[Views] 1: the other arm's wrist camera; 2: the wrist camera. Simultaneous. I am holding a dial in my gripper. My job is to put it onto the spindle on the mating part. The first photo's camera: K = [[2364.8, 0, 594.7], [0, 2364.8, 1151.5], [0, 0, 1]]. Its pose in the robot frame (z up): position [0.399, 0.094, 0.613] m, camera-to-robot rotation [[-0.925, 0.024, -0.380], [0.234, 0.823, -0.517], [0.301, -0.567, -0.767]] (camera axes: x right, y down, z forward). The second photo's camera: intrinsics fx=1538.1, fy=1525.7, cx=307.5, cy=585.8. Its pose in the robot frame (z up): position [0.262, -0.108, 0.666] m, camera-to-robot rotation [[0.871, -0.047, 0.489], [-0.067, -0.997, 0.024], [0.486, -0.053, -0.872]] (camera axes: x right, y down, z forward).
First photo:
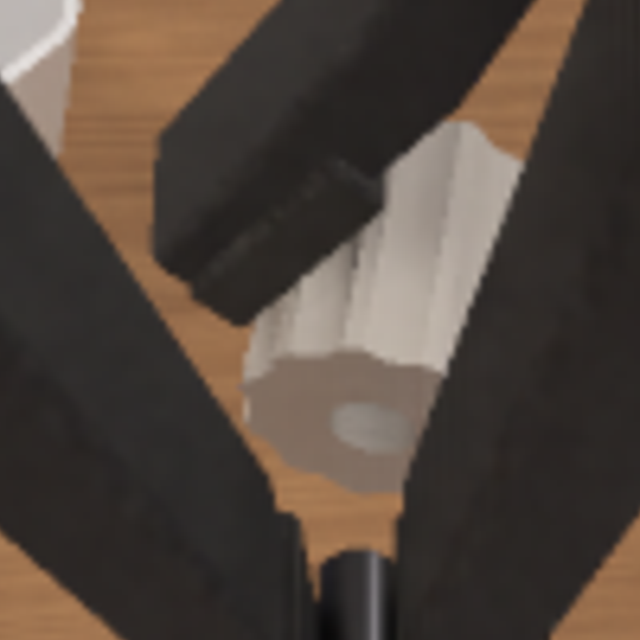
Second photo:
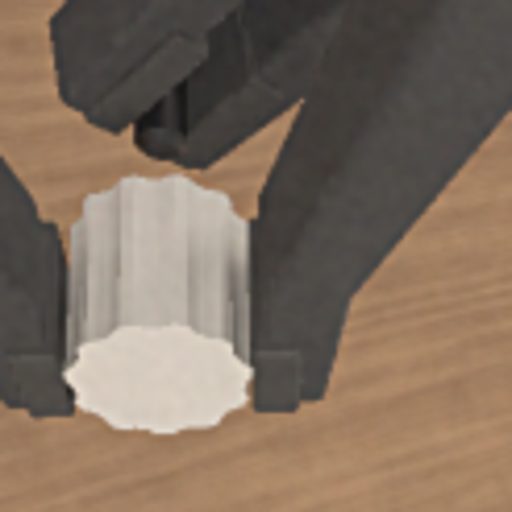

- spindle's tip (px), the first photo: (359, 564)
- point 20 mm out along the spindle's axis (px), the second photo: (162, 294)
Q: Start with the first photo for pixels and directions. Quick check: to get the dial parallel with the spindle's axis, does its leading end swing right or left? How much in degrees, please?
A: right, 9 degrees
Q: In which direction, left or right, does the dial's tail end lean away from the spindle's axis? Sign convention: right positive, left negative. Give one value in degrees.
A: 9
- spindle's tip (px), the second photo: (160, 151)
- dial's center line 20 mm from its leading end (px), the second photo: (159, 366)
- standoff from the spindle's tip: 13 mm
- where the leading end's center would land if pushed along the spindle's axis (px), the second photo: (159, 144)
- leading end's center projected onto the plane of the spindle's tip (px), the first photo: (373, 555)
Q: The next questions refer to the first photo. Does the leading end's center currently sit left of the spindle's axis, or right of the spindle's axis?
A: right
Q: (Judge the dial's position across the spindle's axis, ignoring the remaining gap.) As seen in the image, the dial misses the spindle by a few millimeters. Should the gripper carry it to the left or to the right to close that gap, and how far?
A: To the left, 1 mm
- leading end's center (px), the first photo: (372, 427)
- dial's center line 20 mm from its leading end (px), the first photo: (409, 217)
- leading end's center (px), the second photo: (160, 236)
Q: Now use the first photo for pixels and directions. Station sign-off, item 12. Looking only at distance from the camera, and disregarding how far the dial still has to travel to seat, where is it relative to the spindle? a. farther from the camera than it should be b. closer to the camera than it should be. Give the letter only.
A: b
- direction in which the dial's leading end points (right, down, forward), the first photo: [-0.13, 0.96, -0.25]
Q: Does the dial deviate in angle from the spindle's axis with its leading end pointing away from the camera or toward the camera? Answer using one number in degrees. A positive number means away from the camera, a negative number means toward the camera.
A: 10
